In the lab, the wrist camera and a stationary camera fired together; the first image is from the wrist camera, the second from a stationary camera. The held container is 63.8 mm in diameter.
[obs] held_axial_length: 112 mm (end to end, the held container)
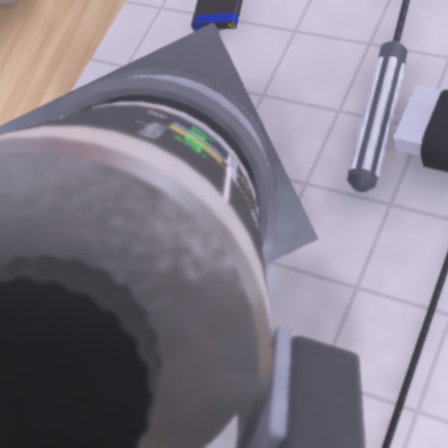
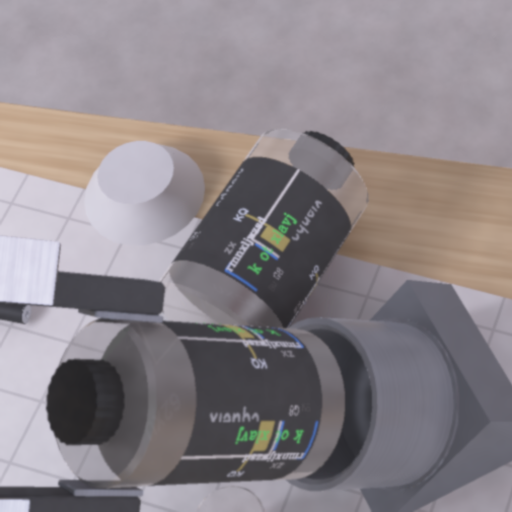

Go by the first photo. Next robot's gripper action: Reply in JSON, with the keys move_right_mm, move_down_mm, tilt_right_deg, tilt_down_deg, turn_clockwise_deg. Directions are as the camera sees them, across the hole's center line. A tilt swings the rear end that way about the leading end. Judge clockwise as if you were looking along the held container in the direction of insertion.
{"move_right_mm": 0.1, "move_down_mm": -0.4, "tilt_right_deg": 0, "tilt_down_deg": 0, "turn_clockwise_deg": 0}
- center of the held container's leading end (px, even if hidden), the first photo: [138, 223]
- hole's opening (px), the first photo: [143, 214]
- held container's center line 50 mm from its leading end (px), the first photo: [106, 271]
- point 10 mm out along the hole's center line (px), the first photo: [138, 221]
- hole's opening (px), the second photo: [314, 403]
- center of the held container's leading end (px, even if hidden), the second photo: [294, 403]
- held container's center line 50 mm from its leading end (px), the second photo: [203, 403]
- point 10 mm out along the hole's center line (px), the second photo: [297, 403]
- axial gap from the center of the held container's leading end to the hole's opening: 11.0 mm
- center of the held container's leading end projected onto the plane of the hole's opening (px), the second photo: [313, 403]
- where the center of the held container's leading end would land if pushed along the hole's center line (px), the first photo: [142, 215]
